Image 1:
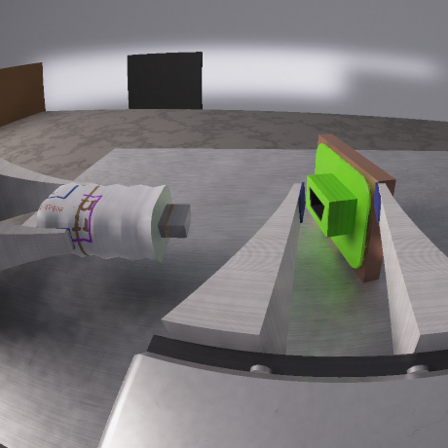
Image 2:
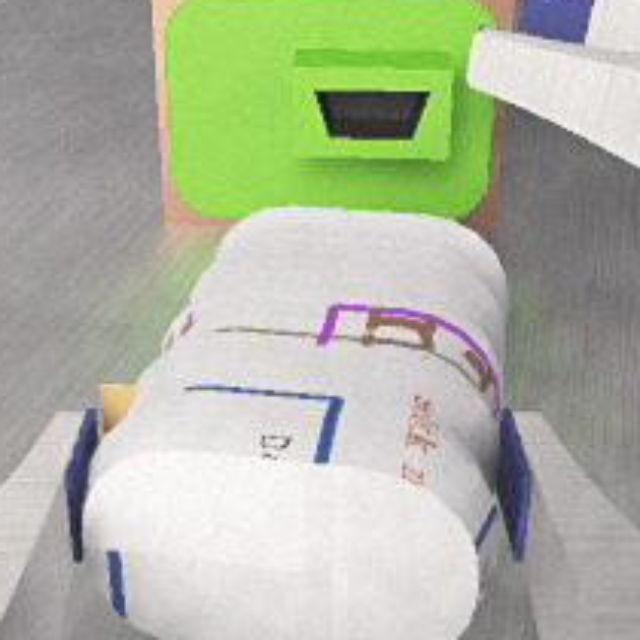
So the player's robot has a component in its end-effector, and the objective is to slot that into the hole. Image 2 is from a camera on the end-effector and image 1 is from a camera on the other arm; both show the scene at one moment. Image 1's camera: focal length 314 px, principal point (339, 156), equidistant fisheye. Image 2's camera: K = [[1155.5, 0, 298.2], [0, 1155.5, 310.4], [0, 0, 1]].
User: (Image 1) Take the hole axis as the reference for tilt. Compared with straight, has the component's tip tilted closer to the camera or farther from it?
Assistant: Closer to the camera.
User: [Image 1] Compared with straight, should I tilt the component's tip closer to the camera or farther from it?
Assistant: Farther from the camera.
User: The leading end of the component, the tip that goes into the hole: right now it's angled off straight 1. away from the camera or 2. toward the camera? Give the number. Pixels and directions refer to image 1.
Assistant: 2
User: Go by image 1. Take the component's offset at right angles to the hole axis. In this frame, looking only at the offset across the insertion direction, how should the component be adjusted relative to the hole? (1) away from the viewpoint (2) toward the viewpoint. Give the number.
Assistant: 2
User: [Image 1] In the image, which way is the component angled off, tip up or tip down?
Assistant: Tip down
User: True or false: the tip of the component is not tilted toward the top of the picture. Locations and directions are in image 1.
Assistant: True
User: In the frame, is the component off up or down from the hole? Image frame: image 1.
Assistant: down
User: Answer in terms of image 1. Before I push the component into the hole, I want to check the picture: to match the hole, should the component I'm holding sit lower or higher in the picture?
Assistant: higher
